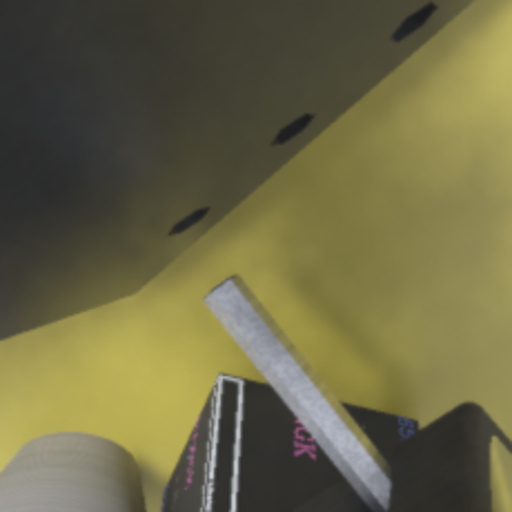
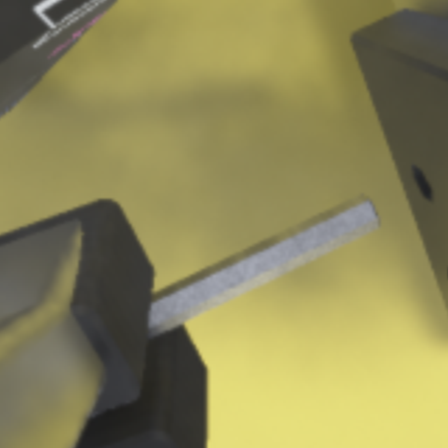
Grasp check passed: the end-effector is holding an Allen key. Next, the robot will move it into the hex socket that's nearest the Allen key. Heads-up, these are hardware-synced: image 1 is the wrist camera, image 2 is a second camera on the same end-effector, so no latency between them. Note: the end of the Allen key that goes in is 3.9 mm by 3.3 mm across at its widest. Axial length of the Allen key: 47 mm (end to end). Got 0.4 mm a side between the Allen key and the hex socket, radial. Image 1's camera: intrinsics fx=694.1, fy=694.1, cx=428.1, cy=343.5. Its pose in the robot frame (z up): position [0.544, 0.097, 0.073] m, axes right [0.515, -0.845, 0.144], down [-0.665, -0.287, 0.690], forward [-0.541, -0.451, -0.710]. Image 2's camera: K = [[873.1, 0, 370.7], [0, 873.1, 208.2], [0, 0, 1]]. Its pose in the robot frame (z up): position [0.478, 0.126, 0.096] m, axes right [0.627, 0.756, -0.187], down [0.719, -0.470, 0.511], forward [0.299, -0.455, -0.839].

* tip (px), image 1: (219, 285)
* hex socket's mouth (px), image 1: (189, 221)
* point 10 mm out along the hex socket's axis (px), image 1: (257, 311)
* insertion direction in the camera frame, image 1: [-0.58, -0.81, -0.10]
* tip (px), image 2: (372, 209)
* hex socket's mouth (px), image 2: (422, 183)
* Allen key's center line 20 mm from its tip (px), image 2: (188, 297)
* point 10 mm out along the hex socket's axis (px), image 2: (337, 226)
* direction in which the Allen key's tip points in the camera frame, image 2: [0.89, -0.43, 0.17]
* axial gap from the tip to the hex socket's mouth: 6 mm
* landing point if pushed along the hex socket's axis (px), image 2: (426, 182)
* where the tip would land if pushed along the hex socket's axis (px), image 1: (175, 227)
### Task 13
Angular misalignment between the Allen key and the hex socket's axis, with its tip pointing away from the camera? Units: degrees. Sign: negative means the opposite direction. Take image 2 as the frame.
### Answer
-3
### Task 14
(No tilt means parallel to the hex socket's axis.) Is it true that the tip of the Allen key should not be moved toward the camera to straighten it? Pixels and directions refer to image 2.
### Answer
Yes
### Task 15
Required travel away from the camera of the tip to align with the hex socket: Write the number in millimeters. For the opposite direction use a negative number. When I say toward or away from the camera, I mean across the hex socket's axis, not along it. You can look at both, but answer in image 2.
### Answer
2
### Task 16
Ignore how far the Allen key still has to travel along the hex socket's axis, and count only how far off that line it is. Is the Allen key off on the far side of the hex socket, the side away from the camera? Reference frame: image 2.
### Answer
No
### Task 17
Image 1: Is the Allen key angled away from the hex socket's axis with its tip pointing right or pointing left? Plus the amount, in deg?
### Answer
left, 1 degree
